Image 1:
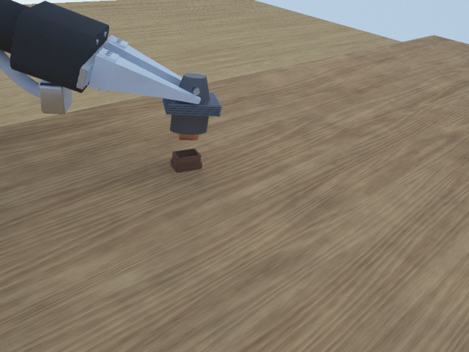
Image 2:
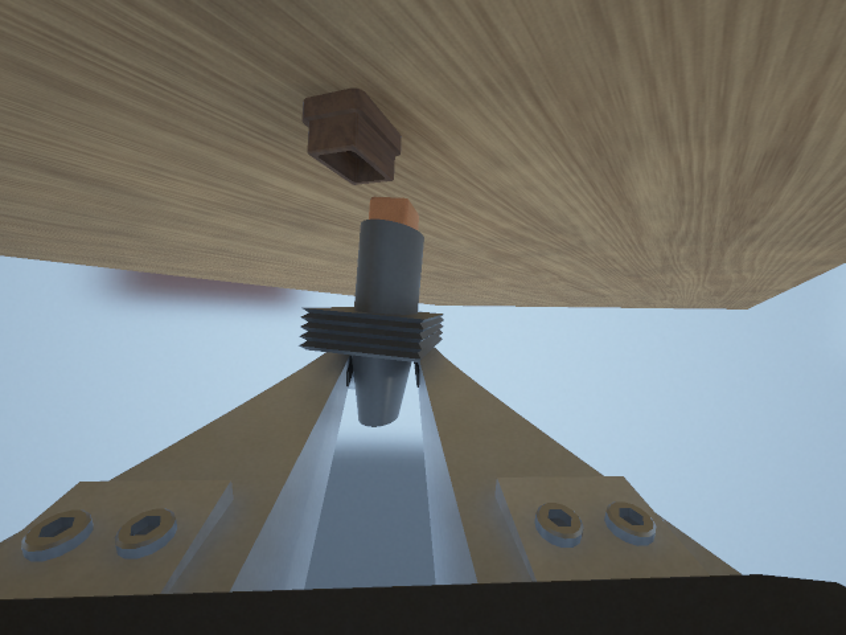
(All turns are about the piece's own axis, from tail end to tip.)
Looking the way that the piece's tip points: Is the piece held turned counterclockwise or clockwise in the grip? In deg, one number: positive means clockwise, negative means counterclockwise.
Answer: -13
